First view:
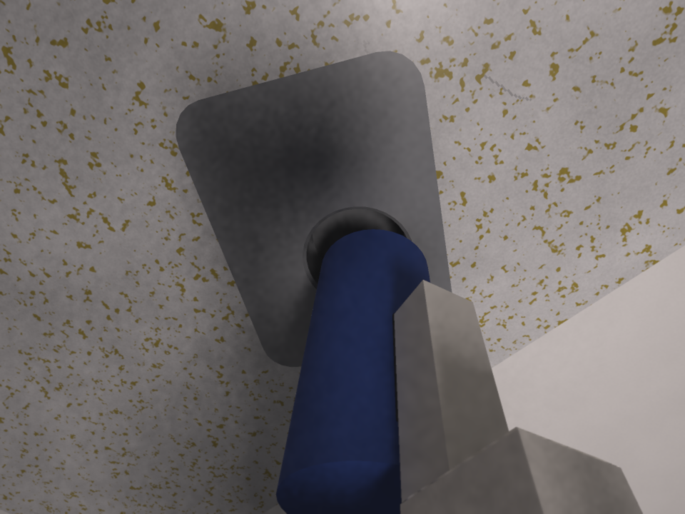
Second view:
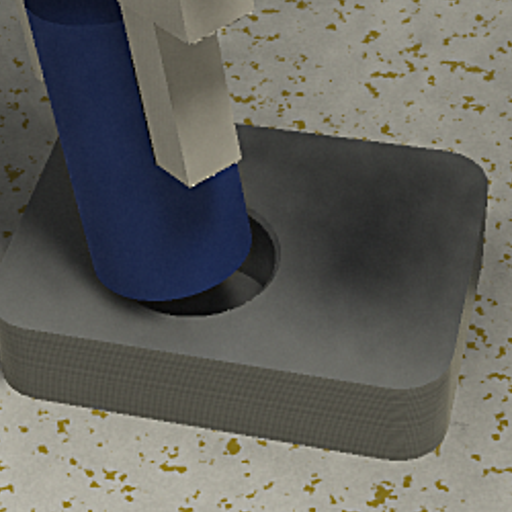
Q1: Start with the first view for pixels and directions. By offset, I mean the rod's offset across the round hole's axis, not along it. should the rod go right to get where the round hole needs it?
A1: no
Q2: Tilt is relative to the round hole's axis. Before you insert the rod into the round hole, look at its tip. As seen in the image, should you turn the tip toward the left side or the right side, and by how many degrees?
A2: The left side, 3 degrees
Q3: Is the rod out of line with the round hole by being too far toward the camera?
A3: No
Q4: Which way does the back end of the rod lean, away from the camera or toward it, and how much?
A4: Away from the camera, 10 degrees.
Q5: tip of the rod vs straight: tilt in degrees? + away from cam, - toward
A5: -10°
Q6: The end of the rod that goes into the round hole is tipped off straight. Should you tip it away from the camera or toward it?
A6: away
